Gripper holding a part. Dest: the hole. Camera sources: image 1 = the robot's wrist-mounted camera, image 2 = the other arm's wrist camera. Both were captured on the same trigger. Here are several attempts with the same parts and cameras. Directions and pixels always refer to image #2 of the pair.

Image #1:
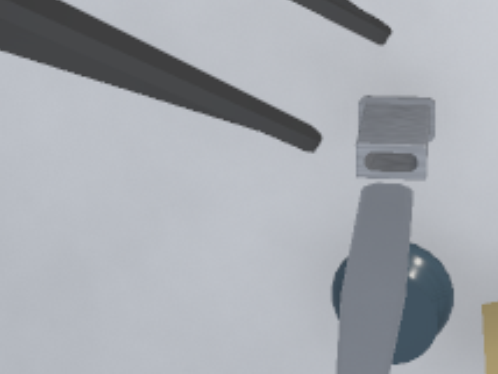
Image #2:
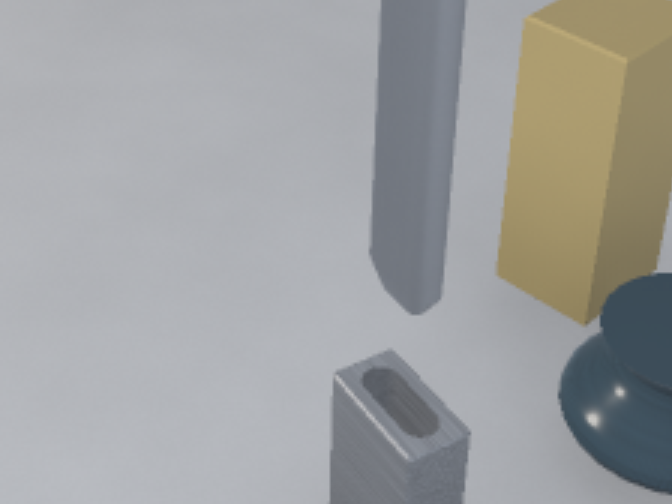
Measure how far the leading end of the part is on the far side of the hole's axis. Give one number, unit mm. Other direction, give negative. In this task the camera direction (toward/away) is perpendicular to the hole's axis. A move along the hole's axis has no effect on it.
-0.1
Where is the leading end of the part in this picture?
(403, 297)

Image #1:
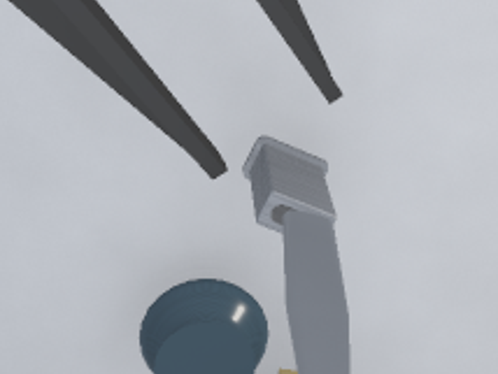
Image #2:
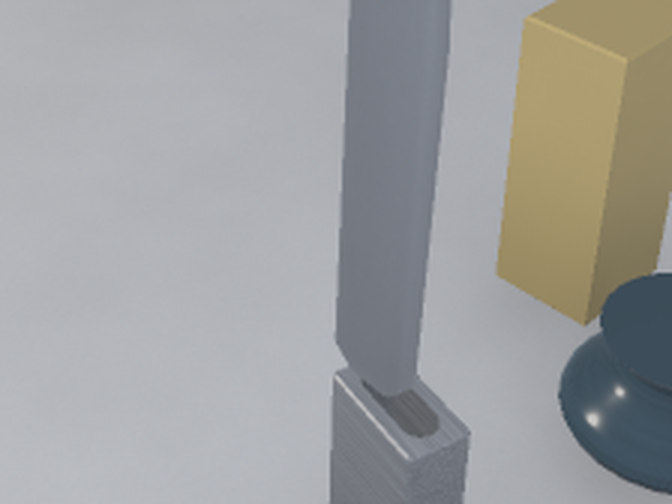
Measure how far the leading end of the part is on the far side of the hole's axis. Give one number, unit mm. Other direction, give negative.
-2.6
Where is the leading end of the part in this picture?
(373, 377)

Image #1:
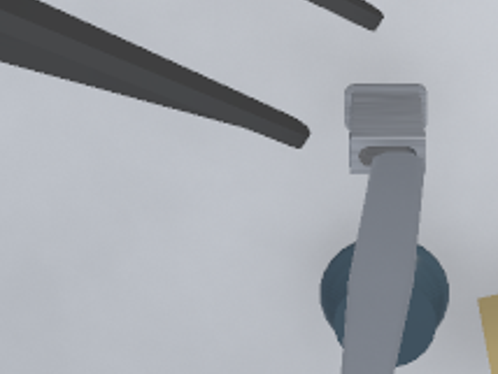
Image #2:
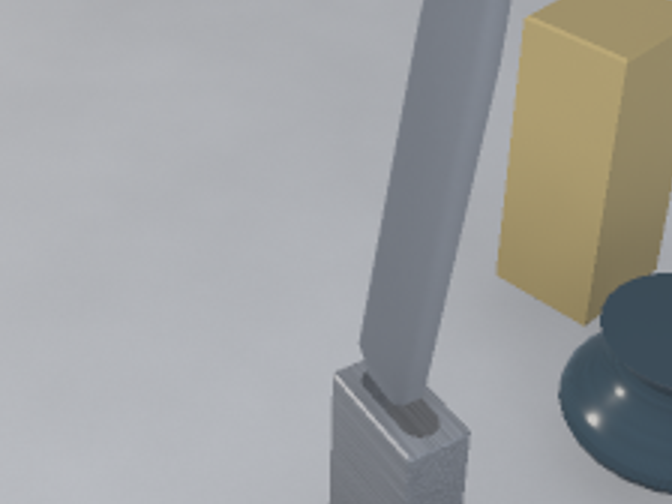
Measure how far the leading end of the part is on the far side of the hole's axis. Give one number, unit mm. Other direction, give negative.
+2.4
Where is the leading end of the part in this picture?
(387, 385)
